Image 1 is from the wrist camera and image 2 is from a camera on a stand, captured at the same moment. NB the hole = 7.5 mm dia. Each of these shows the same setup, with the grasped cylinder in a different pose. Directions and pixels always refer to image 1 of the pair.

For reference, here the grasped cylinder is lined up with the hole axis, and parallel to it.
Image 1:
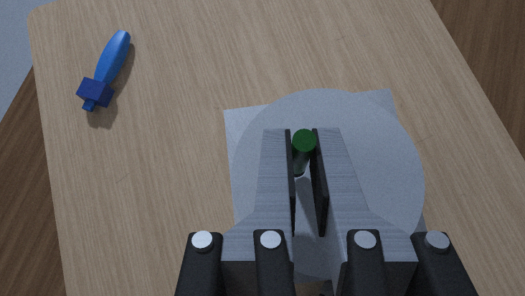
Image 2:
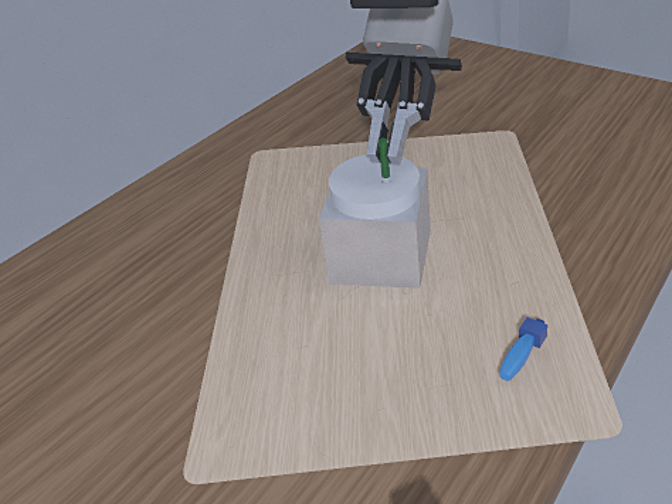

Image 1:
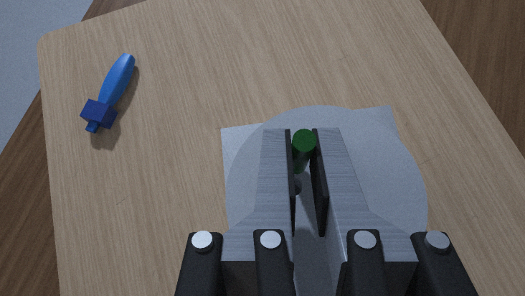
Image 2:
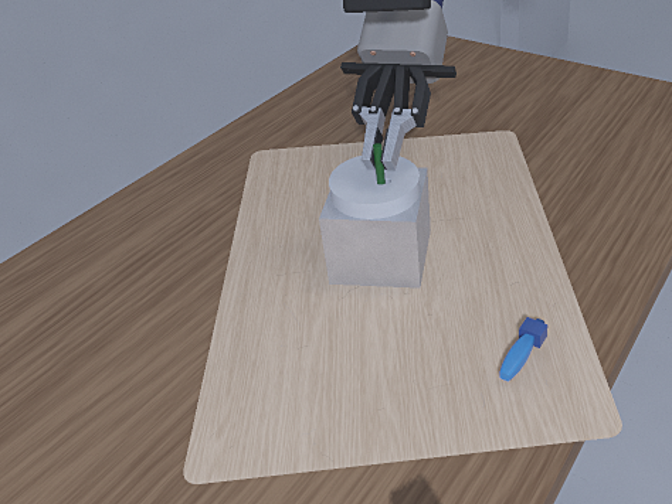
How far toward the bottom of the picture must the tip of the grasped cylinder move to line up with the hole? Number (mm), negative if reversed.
7.5
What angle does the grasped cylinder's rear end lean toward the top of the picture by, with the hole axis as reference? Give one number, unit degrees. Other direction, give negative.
-4
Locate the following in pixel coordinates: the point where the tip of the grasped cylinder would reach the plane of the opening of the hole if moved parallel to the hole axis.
(296, 167)
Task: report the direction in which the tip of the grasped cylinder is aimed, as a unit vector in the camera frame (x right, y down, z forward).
[0.06, 0.30, 0.95]

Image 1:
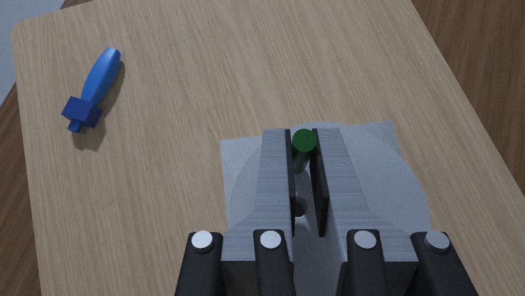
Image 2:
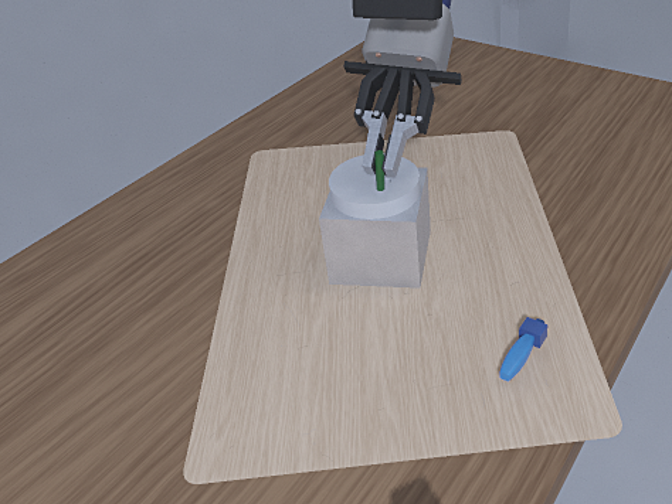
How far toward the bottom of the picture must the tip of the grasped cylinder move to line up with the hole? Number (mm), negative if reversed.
15.4
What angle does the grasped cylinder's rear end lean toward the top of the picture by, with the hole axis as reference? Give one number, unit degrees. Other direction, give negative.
-1
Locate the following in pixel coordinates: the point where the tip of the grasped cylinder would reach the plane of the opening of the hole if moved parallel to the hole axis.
(296, 166)
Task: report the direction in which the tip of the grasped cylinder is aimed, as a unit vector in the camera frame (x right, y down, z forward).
[0.06, 0.30, 0.95]

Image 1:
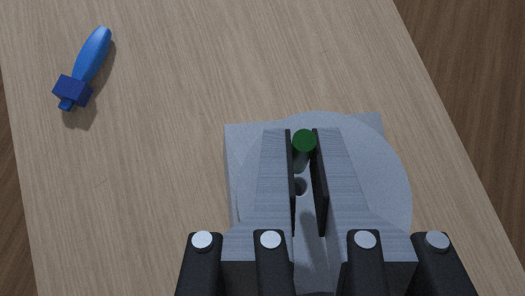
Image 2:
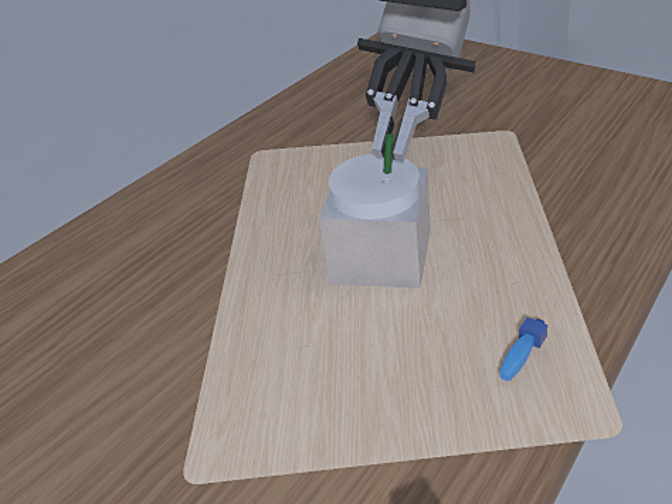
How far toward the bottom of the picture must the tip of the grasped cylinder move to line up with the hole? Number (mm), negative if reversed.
6.5
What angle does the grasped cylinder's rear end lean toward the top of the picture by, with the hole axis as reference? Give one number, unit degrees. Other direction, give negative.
2
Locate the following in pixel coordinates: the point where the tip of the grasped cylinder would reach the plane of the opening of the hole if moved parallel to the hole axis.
(289, 171)
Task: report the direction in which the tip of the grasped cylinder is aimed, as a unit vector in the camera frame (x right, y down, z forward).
[0.06, 0.30, 0.95]
